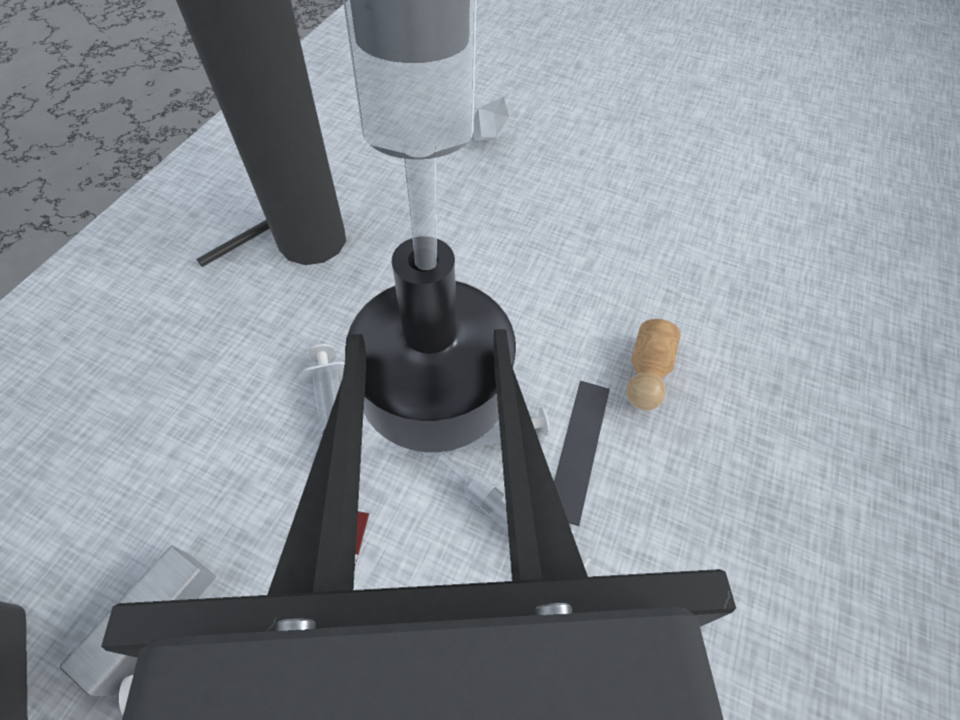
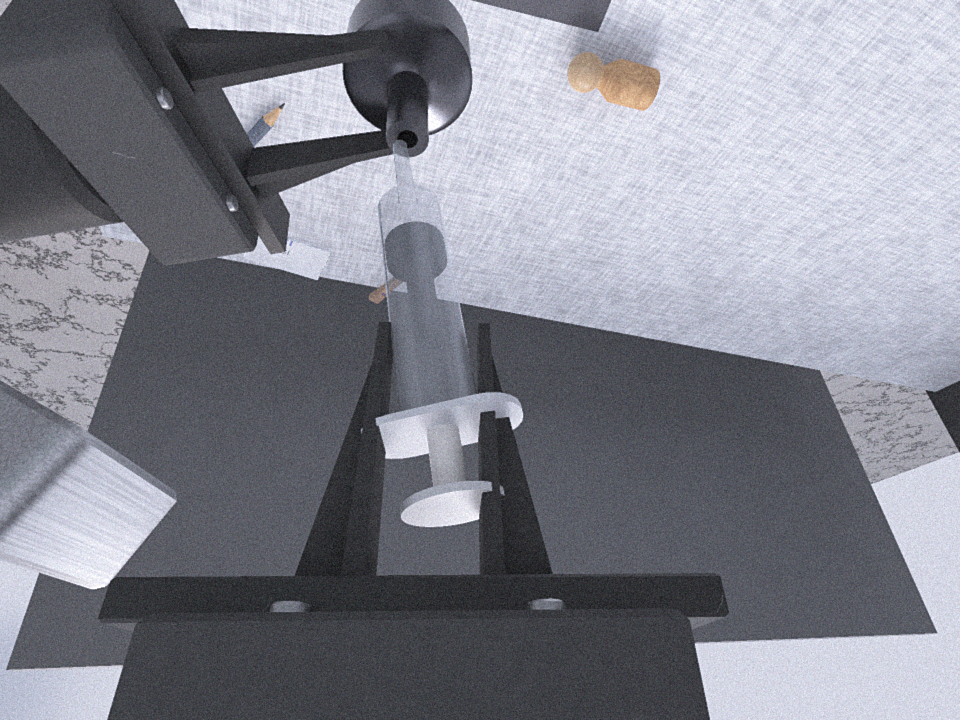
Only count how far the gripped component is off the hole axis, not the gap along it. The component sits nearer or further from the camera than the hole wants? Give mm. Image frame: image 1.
Nearer, 2.2 mm.
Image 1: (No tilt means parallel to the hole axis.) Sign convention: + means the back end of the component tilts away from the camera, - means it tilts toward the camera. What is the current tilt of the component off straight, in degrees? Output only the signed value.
+6
